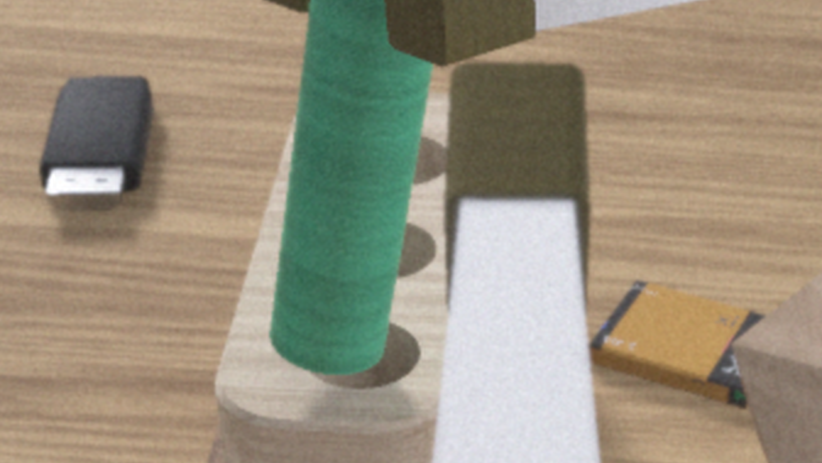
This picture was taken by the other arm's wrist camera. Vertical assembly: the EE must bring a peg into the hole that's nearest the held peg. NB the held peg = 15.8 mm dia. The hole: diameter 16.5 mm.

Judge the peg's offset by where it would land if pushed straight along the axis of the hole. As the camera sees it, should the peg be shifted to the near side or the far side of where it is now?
the far side

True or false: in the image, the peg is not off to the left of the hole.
False

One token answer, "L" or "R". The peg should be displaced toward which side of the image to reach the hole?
R

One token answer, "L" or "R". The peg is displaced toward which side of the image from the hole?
L

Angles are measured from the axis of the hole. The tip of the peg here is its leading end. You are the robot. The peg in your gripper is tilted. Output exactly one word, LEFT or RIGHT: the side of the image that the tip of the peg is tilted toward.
LEFT

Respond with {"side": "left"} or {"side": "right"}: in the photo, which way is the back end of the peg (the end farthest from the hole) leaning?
{"side": "right"}
